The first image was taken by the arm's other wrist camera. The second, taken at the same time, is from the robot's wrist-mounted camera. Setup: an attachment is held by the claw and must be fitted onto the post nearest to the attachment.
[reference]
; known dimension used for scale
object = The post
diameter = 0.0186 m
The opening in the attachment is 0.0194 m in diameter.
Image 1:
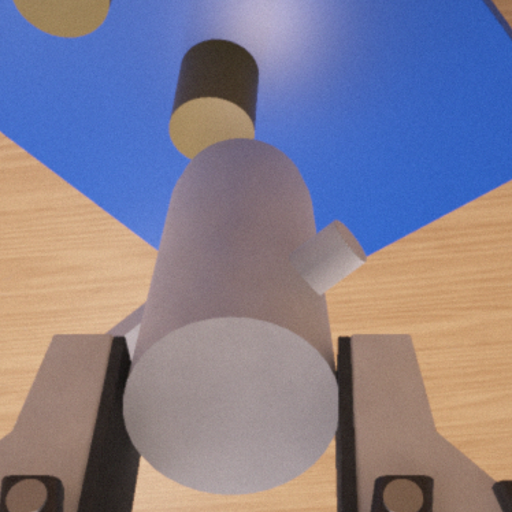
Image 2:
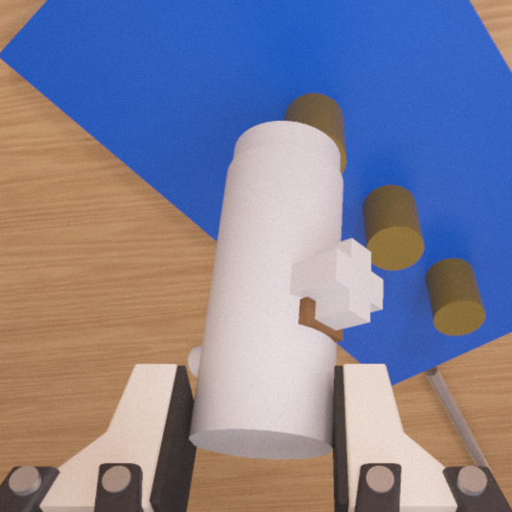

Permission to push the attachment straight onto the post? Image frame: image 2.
No. Swing the attachment's back end 2.3° right and 19.7° to the near side, pivoting on its leading end. Move the attachment 7.1 mm right and 8.4 mm to the far side. Then push it straight on.
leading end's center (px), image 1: (242, 198)
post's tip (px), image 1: (211, 132)
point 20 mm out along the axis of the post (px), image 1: (203, 194)
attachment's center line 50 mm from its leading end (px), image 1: (236, 319)
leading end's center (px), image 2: (287, 156)
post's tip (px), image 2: (313, 160)
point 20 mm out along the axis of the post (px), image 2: (313, 203)
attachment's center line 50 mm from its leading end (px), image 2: (271, 336)
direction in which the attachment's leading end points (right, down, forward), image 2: [0.05, -0.90, 0.44]
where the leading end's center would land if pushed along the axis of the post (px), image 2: (289, 133)
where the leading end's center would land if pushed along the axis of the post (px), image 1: (245, 163)

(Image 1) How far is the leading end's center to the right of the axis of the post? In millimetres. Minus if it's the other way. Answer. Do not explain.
8.0
